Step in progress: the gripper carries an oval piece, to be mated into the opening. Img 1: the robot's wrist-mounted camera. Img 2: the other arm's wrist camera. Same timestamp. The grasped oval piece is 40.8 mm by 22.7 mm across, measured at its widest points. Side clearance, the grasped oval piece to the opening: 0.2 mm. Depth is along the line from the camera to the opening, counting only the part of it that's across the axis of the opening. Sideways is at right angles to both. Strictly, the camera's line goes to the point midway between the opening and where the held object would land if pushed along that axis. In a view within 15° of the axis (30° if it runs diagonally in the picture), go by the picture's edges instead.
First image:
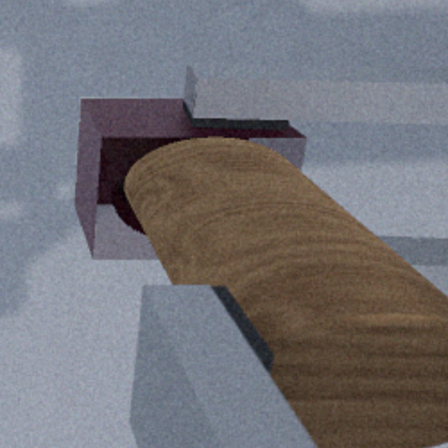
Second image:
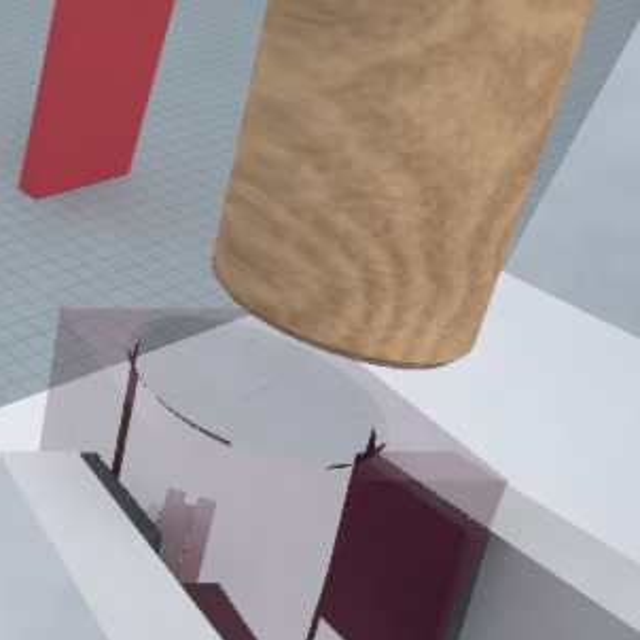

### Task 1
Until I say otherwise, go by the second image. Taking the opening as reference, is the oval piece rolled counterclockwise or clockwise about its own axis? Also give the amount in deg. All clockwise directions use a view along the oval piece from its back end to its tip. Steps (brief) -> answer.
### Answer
Across its tip, its midline runs from [238, 304] to [417, 304]
Matched to the opening, that would run from [239, 304] to [417, 304]
So it's rolled about 1° clockwise
So: 1° clockwise

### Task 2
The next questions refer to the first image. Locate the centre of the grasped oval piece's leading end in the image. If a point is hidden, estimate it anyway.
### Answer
[209, 183]

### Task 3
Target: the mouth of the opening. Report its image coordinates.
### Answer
[196, 200]

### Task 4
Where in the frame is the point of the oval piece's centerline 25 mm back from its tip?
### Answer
[237, 217]

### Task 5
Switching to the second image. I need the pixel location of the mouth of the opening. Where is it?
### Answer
[246, 379]

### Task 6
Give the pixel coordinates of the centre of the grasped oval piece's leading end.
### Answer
[328, 304]

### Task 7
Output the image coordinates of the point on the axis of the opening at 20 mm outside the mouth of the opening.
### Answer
[288, 209]

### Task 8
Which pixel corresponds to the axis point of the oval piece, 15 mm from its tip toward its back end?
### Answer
[365, 169]

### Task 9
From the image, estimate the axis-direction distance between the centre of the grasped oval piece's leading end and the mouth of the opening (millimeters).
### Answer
9.3

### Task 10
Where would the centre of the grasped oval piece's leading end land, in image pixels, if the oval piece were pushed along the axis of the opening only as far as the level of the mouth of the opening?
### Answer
[307, 380]

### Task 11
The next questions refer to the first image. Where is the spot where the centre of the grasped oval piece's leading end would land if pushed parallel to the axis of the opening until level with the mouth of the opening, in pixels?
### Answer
[200, 172]
